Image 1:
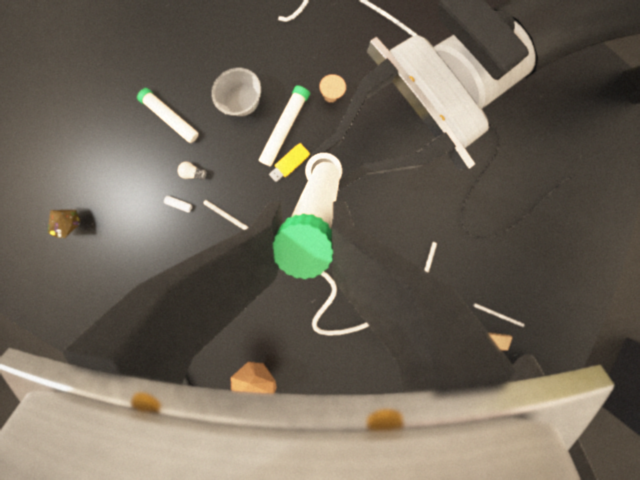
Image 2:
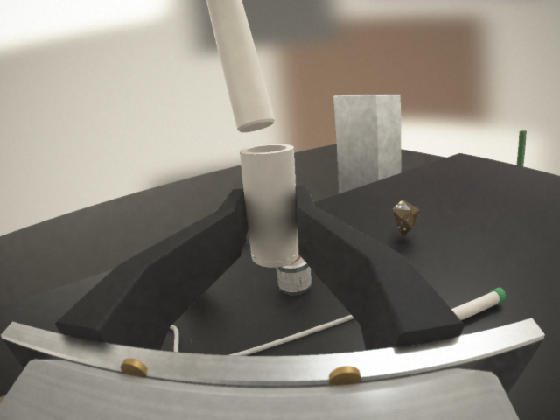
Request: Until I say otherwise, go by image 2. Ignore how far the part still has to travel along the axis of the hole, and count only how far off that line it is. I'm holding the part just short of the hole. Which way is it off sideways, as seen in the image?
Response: Left.

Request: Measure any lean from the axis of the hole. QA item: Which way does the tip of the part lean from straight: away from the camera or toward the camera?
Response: The tip leans 17° toward the camera.

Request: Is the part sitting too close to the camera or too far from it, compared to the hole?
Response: Too far

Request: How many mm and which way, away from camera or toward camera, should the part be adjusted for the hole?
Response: 1.2 mm toward the camera.

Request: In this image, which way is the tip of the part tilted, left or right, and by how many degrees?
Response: Right, 10 degrees

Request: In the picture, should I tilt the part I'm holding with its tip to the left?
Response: Yes

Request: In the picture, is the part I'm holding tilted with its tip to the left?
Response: No
